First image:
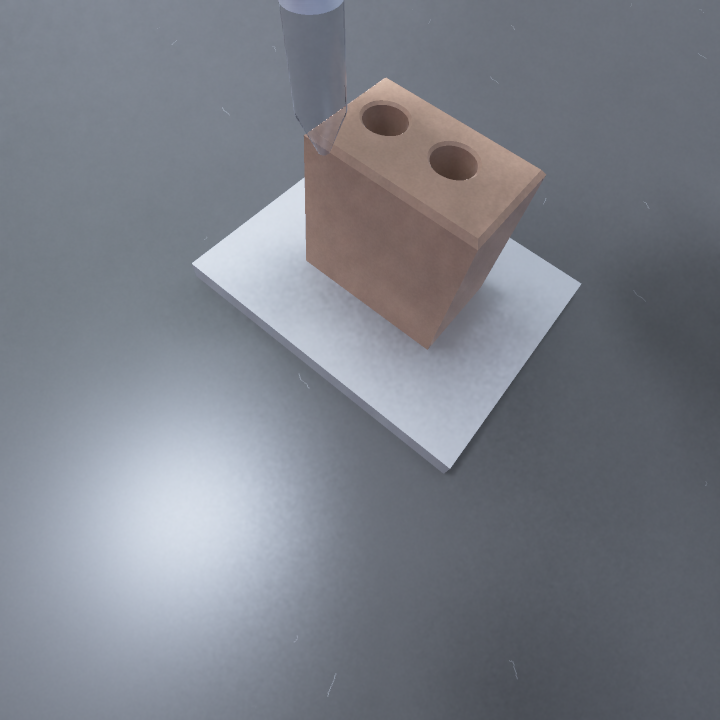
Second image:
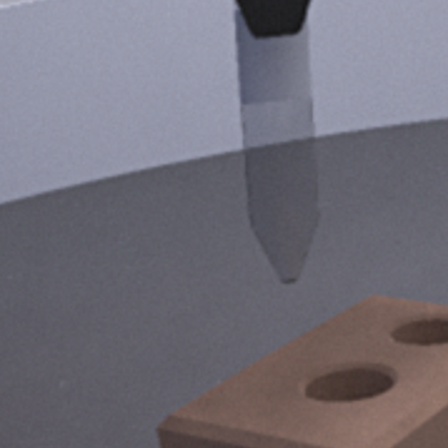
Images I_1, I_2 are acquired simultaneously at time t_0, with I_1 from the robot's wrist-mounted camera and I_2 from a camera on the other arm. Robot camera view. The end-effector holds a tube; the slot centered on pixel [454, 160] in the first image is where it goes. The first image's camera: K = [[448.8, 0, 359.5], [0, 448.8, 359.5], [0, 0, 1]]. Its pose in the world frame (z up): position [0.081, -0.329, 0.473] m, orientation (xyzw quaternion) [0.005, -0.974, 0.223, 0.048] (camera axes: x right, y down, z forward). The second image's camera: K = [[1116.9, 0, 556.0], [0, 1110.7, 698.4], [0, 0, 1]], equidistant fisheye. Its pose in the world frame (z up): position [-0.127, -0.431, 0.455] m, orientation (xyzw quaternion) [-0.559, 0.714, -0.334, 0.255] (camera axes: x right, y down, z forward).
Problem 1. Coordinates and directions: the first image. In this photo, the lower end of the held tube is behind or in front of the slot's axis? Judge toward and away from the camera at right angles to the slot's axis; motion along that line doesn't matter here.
In front

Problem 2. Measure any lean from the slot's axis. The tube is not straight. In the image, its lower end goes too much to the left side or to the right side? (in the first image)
right

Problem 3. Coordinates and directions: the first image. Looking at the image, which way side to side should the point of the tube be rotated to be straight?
Left

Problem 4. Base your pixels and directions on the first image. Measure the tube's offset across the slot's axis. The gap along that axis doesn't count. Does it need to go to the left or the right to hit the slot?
right

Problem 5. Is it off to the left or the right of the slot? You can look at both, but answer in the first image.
left
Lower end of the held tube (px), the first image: (324, 151)
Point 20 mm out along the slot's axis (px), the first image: (476, 95)
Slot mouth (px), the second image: (348, 381)
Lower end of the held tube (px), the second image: (289, 281)
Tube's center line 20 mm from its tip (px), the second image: (281, 179)
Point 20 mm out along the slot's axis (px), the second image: (339, 266)
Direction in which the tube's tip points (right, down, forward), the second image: [0.00, 0.82, 0.57]
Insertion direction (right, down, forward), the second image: [-0.01, 0.76, 0.65]
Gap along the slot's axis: 6 mm
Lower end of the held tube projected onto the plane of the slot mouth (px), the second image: (292, 310)
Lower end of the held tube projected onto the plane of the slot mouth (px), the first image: (323, 169)

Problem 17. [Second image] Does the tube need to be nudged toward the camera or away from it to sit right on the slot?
Toward it

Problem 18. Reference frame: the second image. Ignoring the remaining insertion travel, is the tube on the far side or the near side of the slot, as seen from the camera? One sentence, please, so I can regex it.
It is on the far side.

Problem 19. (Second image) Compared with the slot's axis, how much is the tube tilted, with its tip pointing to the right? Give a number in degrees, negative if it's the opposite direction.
-1

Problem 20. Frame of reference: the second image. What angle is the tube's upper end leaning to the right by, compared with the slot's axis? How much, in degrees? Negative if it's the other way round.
+1
